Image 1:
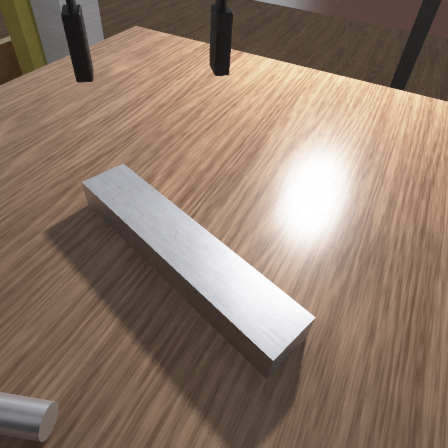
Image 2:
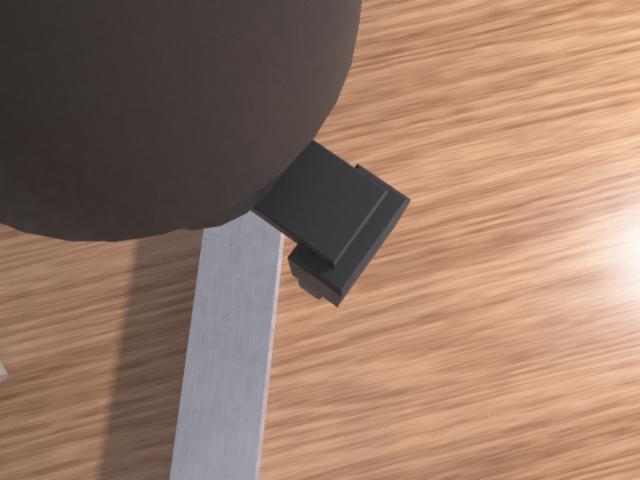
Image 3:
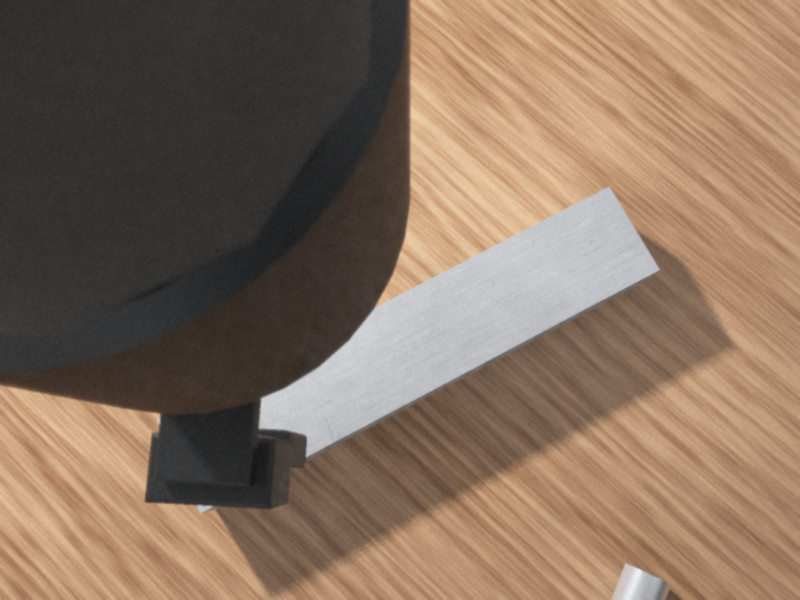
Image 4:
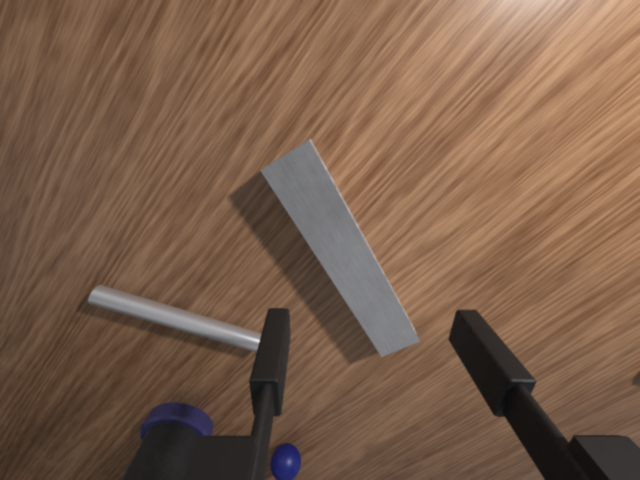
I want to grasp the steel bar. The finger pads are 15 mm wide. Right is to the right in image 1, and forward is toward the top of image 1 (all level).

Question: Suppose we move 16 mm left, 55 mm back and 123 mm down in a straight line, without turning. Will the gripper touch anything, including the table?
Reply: Yes.
